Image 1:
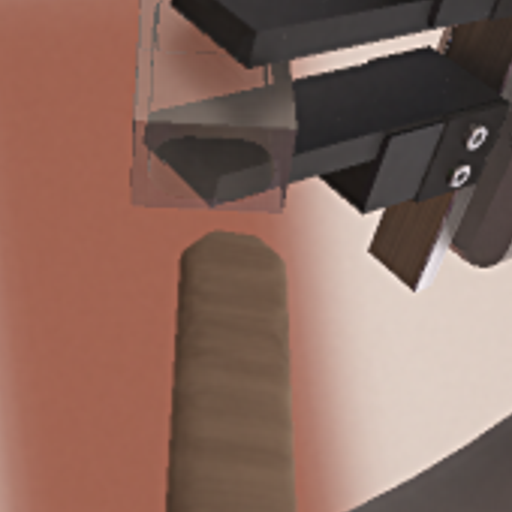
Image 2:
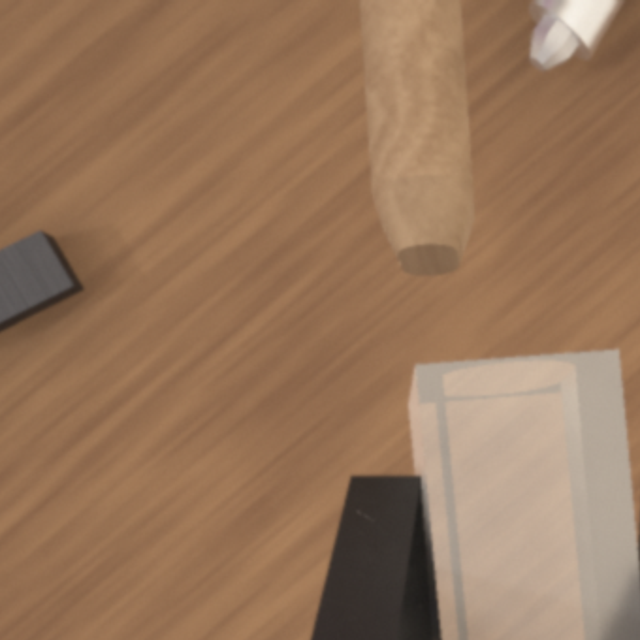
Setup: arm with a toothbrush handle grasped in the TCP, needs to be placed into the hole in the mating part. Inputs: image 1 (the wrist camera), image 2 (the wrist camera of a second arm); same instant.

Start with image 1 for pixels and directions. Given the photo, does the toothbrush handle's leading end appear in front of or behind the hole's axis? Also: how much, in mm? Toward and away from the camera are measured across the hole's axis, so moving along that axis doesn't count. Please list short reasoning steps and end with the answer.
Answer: Image 1: leading end at (233, 245), hole at (211, 169)
Image 2: leading end at (429, 260), hole at (502, 380)
Let g be the gap along the axis, d the offset away from image 1's camera, and s the offset to the right in image 1
s ≈ 2.6 mm
In image 1 it looks 9.9 mm out along the axis: 0.64 g + 0.77 d - 0.01 s = 9.9
In image 2 it looks 9.4 mm out along the axis: 0.99 g + 0.03 d + 0.14 s = 9.4
Solving: g = 9.0 mm, d = 5.4 mm
Final answer: 5.4 mm behind
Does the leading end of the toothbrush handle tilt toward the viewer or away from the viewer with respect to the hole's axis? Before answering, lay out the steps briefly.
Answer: If it were straight, the toothbrush handle would be seen about 44° from end-on
It's seen about 42° from end-on
Its rear end leans 44 - 42 = 2° toward the viewer, so its leading end points away from the viewer
Final answer: away
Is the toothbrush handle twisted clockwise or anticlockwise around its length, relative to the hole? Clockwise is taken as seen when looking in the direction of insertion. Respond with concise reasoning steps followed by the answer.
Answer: Across its leading end, its midline runs from (202, 241) to (264, 249)
Matched to the hole, that would run from (201, 243) to (264, 247)
So it's rolled about 6° clockwise
Final answer: clockwise
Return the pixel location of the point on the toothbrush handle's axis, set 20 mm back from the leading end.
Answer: (232, 359)
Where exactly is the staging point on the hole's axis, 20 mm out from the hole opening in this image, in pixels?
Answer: (212, 277)
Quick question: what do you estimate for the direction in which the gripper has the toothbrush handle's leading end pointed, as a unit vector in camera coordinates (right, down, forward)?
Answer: [0.03, -0.72, 0.69]
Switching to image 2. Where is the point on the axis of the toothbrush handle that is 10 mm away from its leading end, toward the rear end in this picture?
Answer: (420, 129)
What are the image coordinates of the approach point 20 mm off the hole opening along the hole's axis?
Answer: (478, 127)
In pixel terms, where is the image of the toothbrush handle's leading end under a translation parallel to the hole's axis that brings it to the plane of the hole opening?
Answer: (440, 378)
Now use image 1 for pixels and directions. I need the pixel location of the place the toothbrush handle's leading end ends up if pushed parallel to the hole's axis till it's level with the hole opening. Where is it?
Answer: (231, 199)
